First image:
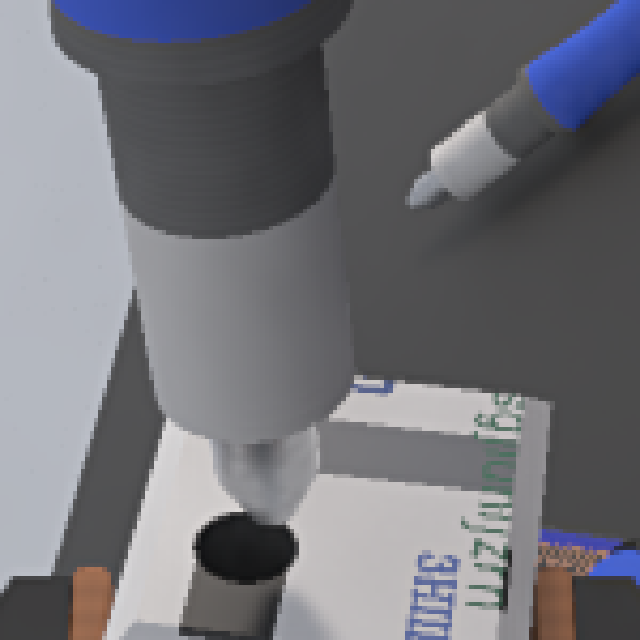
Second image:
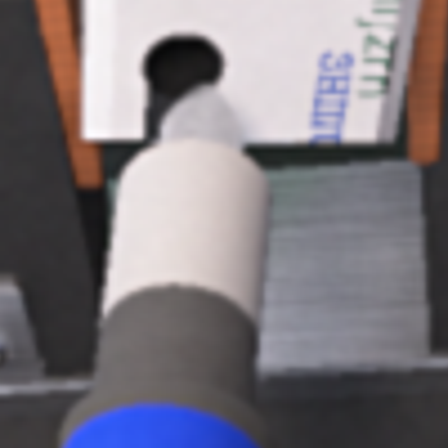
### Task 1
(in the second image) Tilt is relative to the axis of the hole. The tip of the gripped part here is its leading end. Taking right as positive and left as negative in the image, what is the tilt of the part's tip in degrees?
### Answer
7°
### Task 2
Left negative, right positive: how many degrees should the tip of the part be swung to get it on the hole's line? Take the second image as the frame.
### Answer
-7°
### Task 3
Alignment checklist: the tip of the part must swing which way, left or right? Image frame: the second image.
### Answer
left
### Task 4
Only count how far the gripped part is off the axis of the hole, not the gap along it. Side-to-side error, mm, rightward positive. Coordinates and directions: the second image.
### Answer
1.4 mm
